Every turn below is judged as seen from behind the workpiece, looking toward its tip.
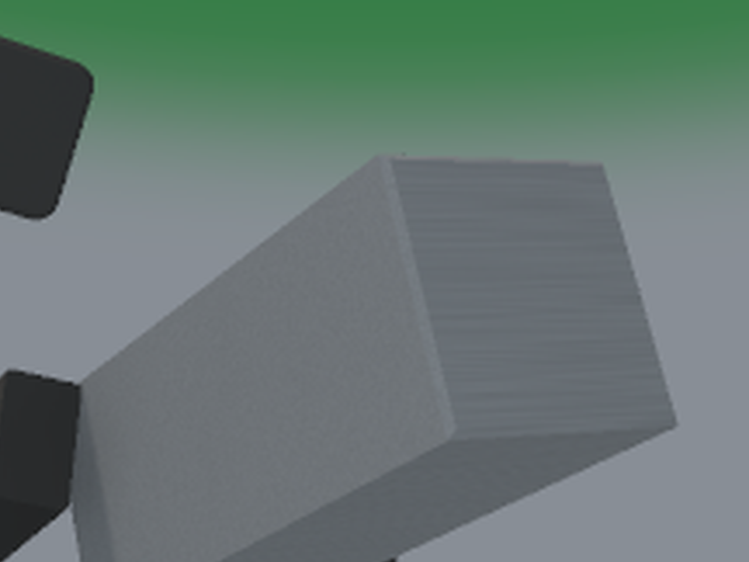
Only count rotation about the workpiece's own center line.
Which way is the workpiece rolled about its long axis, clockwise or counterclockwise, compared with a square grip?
clockwise
